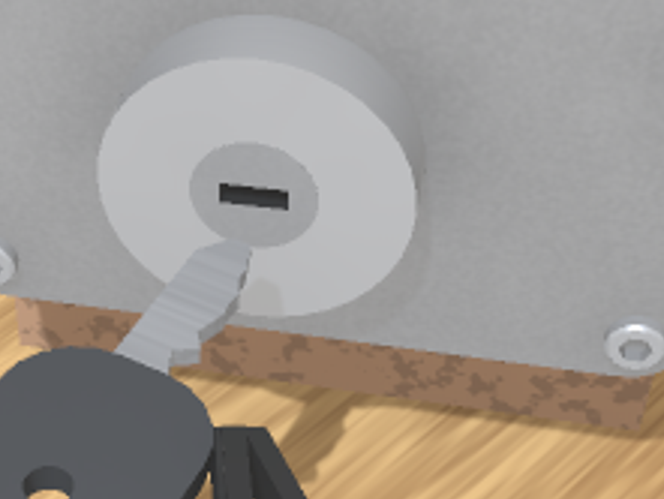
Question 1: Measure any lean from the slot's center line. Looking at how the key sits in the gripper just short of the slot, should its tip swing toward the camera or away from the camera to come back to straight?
Its tip should swing 3° away from the camera.

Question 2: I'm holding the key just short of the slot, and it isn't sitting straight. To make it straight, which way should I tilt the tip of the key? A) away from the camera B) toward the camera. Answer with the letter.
A

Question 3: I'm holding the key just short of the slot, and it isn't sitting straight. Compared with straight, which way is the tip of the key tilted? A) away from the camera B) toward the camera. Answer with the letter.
B

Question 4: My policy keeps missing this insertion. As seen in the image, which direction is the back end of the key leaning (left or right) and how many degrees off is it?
Left, 16 degrees

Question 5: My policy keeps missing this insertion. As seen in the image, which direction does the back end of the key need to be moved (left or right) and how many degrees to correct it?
Right, 16 degrees

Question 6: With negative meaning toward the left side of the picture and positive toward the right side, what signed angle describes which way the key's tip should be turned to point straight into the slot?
-16°
